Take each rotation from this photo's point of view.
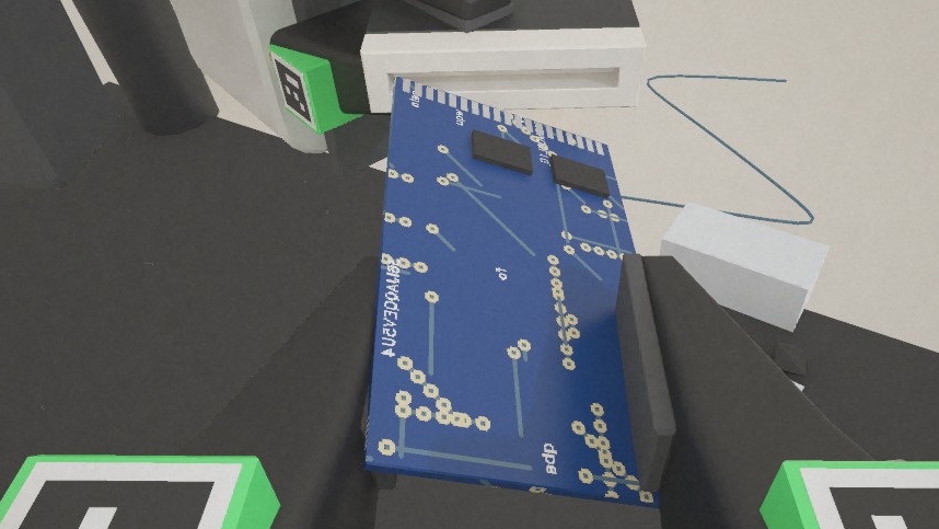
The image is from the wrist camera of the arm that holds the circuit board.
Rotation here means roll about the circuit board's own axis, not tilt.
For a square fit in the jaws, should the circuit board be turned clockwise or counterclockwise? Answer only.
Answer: counterclockwise

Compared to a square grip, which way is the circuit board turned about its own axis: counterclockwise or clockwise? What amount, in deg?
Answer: 24° clockwise
